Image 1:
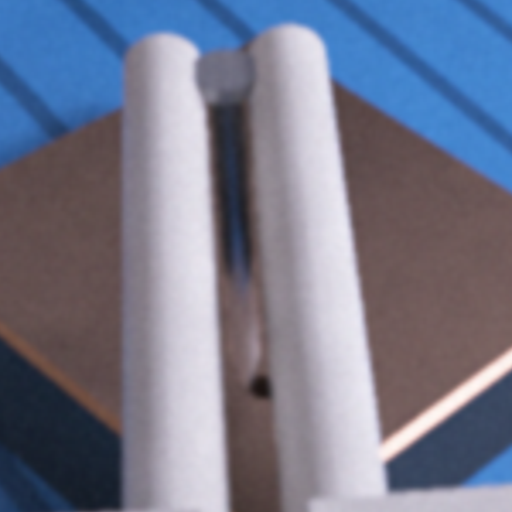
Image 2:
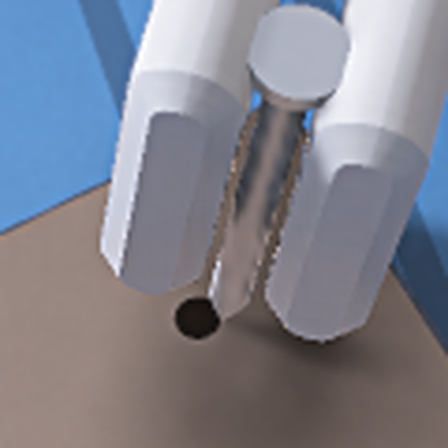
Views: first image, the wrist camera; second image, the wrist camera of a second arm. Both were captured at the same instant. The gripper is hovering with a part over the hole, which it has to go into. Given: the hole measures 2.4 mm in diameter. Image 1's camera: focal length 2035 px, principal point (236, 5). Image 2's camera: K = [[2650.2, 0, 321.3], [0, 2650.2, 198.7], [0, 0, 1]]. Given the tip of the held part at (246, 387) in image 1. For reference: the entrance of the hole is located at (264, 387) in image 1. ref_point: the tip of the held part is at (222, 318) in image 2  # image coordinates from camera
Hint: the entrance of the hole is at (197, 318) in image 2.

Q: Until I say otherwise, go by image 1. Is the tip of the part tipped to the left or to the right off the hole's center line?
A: Right
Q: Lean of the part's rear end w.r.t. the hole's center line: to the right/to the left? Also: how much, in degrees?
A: Left, 9°
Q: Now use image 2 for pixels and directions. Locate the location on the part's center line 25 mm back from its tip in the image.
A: (292, 77)
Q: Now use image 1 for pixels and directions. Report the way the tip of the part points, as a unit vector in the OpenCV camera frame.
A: [0.05, 0.83, 0.56]
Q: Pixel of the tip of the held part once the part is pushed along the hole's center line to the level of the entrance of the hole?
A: (246, 388)
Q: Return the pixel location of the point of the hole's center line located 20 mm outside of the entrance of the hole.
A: (297, 162)
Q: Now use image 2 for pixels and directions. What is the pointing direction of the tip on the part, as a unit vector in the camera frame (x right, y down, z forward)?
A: [-0.15, 0.44, 0.88]
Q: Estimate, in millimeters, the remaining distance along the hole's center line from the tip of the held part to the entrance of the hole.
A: 0 mm
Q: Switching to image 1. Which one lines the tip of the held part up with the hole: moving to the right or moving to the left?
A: Right
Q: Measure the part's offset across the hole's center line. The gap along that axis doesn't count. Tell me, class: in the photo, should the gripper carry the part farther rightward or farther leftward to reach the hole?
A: It should carry it farther rightward.
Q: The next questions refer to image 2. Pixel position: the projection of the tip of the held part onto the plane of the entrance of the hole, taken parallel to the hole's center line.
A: (223, 319)
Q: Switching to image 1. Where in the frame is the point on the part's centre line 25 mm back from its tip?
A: (226, 98)
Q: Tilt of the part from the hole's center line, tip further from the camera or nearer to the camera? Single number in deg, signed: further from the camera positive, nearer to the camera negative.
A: +1
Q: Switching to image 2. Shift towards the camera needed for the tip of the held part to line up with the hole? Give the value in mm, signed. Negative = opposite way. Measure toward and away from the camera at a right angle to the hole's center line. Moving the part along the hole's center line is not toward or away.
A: 0
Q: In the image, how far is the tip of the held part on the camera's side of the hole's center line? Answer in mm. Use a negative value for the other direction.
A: 0
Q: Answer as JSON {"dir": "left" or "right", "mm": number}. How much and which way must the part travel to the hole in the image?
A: {"dir": "left", "mm": 1}
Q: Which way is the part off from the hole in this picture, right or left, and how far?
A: Right, 1 mm
